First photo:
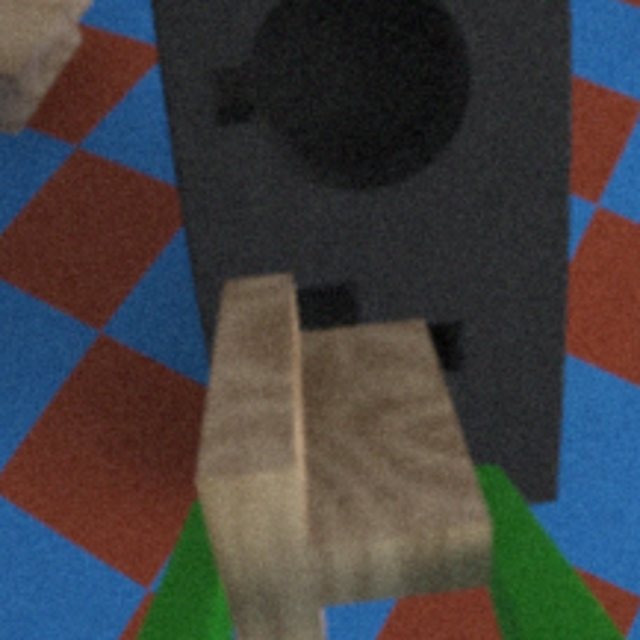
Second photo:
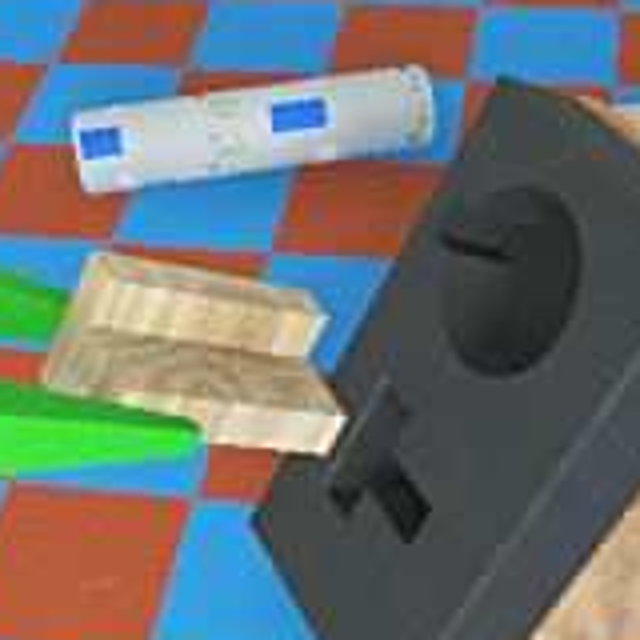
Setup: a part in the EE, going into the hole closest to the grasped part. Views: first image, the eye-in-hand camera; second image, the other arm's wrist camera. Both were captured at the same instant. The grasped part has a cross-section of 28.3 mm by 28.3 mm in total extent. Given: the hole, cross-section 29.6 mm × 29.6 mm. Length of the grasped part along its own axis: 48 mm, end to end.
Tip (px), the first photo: [331, 356]
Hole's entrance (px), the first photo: [379, 357]
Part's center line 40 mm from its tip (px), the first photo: [351, 525]
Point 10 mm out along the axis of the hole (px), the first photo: [385, 384]
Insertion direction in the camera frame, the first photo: [-0.11, -0.50, 0.86]
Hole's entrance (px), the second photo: [383, 480]
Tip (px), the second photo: [305, 390]
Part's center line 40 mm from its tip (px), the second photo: [127, 366]
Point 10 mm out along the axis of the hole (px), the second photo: [346, 477]
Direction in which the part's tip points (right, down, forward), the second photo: [0.80, 0.06, 0.60]
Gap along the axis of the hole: 23.6 mm
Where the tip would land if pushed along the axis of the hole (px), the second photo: [395, 402]
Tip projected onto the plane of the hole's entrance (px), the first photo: [325, 292]
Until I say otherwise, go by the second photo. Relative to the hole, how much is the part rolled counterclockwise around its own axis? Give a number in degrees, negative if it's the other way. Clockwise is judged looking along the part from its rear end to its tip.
0
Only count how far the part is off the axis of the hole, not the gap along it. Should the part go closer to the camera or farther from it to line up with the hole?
Farther
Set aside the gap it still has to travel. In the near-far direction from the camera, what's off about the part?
It's too near the camera.
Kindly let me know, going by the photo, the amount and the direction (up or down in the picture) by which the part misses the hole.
Up, 16.4 mm
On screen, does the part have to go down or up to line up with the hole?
Down
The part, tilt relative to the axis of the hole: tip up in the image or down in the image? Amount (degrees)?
0°
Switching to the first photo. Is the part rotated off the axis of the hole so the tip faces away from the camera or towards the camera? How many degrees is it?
0°
